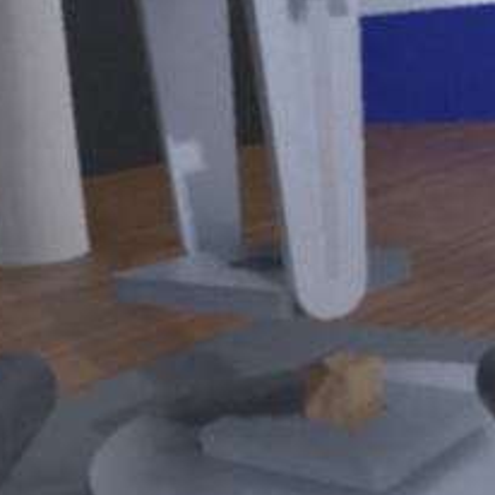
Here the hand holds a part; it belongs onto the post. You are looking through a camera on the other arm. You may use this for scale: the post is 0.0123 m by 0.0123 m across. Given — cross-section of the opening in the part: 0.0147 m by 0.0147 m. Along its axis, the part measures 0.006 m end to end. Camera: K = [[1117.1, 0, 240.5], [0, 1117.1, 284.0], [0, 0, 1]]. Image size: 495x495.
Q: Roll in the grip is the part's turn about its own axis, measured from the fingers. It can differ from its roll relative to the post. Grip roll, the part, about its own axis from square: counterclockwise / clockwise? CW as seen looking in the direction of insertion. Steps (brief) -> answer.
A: Across its leading end, its midline runs from (184,282) to (355,298)
Square in the fingers, that would run from (226,274) to (310,308)
So it's rolled about 29° counterclockwise
=> Counterclockwise
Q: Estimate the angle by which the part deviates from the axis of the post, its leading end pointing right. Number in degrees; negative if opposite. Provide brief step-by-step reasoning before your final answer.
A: Leading end at (264,290)
10 mm back along its center line: (262,243)
If it were straight, that would be at (260,244)
The difference has a component of 1.4 px right
At about 4.72 px/mm, that's 1.4 / 4.72 = 0.3 mm
Its tail end leans asin(0.3 / 10) = 2° that way, so its leading end points left
=> -2
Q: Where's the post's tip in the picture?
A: (340,362)
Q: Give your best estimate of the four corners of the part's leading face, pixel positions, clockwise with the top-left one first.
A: (110,302), (249,265), (415,277), (285,322)
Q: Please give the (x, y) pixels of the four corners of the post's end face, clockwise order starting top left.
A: (301,366), (333,351), (380,357), (348,373)
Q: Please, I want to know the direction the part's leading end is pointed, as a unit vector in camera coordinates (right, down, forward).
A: [0.06, 0.98, 0.18]
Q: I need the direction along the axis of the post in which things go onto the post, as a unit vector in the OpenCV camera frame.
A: [0.09, 0.97, 0.21]
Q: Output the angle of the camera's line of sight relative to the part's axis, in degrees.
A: 79
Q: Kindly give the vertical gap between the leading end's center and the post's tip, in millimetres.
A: 17.4
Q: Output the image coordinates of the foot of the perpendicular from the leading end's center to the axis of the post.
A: (334,283)
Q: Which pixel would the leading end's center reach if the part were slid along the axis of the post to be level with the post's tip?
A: (272,368)
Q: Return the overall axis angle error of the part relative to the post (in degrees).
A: 2
